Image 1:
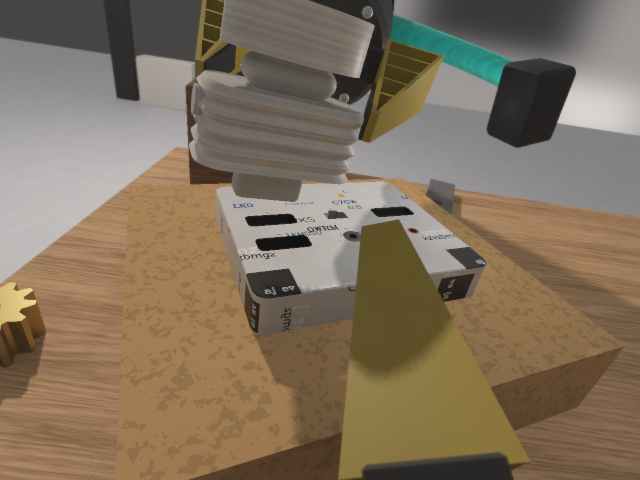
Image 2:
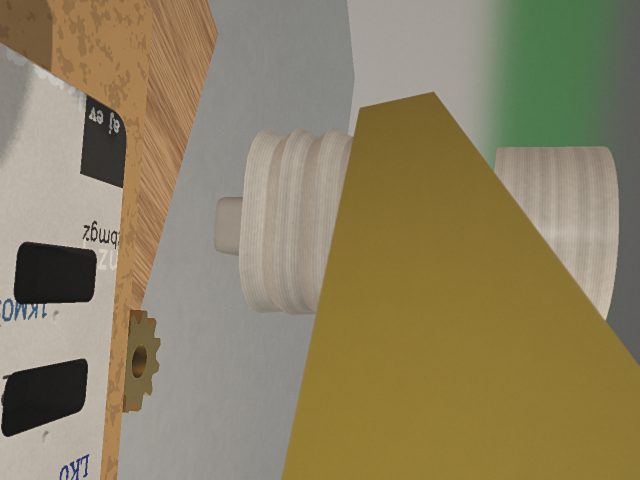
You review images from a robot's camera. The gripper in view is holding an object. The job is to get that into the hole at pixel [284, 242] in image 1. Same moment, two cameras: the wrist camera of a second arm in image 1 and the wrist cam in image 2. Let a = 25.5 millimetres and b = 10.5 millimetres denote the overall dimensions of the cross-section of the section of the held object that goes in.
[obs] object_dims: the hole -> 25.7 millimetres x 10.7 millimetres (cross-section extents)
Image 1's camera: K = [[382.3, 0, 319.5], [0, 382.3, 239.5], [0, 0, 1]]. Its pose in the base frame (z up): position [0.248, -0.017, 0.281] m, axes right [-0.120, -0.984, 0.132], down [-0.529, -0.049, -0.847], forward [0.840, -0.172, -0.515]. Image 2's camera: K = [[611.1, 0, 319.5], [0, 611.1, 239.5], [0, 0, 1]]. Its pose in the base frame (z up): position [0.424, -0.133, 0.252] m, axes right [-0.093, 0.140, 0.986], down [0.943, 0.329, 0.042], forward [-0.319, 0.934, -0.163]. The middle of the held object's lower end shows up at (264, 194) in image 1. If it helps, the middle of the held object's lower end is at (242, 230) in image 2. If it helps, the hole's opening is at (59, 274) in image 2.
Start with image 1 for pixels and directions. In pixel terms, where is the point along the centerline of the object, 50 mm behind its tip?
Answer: (294, 56)
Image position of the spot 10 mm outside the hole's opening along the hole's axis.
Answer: (285, 223)
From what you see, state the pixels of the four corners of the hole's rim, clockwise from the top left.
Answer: (254, 239), (306, 234), (313, 246), (259, 251)
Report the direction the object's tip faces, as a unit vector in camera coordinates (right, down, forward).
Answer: [-0.26, 0.85, 0.45]
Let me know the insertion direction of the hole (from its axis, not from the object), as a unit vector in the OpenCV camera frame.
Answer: [-0.13, 0.85, 0.51]
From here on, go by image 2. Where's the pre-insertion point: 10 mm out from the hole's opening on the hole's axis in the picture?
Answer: (109, 277)
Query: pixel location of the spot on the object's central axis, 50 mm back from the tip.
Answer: (500, 240)
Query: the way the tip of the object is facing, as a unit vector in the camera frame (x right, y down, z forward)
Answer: [-0.95, -0.04, 0.30]
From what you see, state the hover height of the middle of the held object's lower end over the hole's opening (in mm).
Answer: 30.5 mm
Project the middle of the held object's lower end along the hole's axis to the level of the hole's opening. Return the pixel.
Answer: (101, 225)
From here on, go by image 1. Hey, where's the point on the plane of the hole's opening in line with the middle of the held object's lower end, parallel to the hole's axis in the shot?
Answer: (260, 258)
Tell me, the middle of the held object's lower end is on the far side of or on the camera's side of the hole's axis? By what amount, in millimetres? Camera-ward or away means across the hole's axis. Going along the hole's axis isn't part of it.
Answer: camera's side, 14.4 mm
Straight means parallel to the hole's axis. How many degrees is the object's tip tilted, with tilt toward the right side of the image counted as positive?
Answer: -7.6°
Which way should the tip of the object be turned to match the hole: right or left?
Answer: Right
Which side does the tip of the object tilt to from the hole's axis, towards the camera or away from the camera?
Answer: towards
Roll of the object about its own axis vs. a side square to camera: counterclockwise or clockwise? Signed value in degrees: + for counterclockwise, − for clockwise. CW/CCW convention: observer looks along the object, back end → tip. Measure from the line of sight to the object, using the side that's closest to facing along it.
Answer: 18.9
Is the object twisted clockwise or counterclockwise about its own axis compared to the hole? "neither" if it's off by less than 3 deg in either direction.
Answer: neither
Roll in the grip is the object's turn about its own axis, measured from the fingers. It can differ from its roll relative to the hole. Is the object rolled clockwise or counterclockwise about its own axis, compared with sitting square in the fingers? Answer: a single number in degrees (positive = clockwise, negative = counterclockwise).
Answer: -28.5
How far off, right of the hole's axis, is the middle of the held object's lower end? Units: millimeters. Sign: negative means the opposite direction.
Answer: -9.6
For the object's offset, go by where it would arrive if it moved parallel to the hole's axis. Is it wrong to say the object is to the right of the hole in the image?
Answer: Yes
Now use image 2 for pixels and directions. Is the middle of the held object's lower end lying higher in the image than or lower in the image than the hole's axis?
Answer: higher
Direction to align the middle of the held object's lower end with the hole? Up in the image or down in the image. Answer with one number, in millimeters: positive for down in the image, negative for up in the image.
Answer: 10.1
